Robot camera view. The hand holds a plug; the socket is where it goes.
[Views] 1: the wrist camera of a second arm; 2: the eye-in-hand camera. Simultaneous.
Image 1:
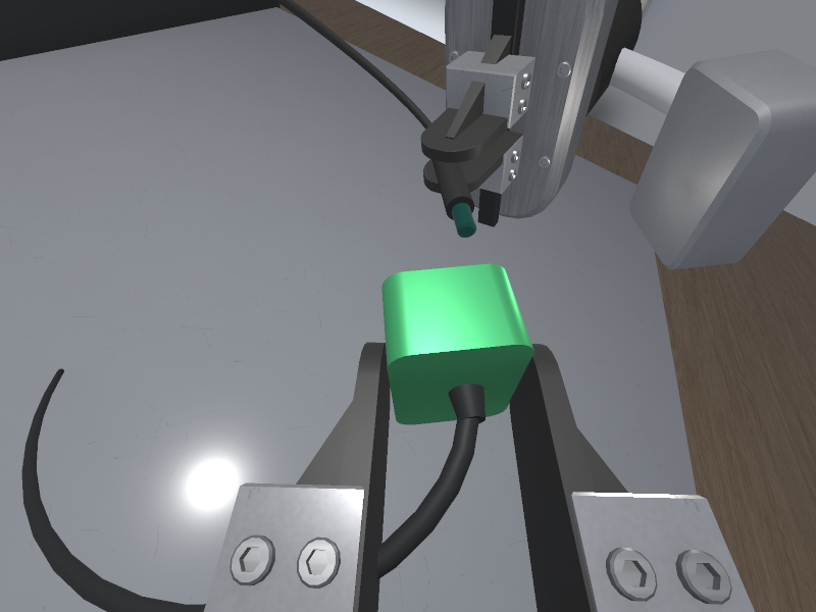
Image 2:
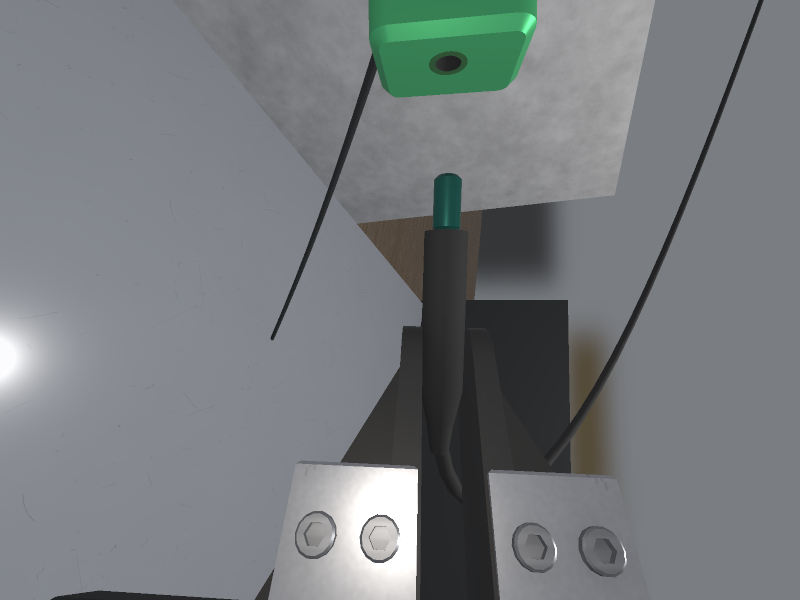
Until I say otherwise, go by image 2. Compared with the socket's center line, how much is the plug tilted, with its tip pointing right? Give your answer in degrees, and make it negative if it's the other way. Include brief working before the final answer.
Tip at [448, 175]
30 mm back along its center line: [443, 326]
If it were straight, that would be at [449, 326]
The difference has a component of 5.9 px left
At about 4.97 px/mm, that's 5.9 / 4.97 = 1.2 mm
Its rear end leans asin(1.2 / 30) = 2° that way, so its tip points right
Final answer: 2
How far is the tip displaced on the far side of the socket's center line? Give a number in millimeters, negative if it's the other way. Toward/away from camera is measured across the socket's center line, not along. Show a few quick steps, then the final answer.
Image 2: tip at [448, 175], socket at [448, 63]
Image 1: tip at [467, 232], socket at [449, 310]
Let g be the gap along the axis, d the offset away from image 2's camera, and s the offset to the right in image 2
s ≈ -0.2 mm
In image 2 it looks 18.4 mm out along the axis: 0.86 g + 0.51 d = 18.4
In image 1 it looks 9.5 mm across the axis (right is positive): -0.98 d + 0.21 s = 9.5
Solving: g = 27.2 mm, d = -9.7 mm
Final answer: -9.7
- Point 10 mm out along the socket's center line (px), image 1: [442, 279]
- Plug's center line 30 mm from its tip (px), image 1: [449, 175]
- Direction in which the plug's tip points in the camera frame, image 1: [0.09, 0.77, -0.63]
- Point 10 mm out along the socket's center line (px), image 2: [448, 110]
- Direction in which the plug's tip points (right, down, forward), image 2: [0.02, -1.00, -0.06]
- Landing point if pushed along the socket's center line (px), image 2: [447, 33]
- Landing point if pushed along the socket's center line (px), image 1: [489, 308]
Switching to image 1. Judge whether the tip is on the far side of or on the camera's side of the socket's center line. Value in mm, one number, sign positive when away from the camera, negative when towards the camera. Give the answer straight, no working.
2.9
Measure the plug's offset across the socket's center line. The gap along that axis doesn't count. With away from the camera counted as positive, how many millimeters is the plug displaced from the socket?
2.9 mm
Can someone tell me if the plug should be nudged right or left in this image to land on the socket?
It should be nudged left.
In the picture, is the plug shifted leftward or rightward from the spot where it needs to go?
It's shifted rightward.
